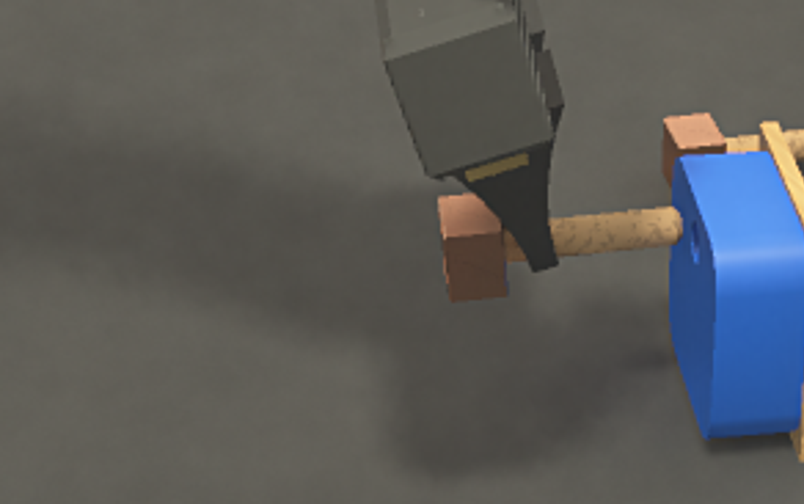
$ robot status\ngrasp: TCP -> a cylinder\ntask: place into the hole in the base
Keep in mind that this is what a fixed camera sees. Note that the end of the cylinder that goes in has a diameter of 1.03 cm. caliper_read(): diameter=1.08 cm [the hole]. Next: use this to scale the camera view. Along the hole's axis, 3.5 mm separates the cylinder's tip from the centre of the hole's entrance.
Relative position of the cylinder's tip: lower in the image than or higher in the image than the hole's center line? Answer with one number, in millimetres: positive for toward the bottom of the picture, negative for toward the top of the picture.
-4.7

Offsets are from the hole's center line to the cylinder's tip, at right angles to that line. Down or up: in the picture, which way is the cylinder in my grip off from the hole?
up

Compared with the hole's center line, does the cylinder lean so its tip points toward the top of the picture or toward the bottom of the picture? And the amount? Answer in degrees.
up, 1.7°

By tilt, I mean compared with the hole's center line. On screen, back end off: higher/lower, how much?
Lower, 1.7°

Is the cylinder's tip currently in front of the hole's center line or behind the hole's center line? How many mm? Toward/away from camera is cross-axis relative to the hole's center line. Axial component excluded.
Can't tell exactly from this view: probably between 12.0 mm in front and 5.0 mm behind. A closer look or another angle would help.
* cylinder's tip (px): (680, 225)
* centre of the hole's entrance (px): (695, 241)
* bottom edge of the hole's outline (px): (696, 262)
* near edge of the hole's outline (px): (699, 241)
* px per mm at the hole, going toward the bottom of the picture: 3.8
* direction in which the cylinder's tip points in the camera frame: [0.99, -0.10, 0.10]
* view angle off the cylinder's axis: 82.5°
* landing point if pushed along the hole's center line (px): (693, 224)
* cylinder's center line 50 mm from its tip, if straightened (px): (493, 238)
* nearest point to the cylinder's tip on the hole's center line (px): (682, 242)
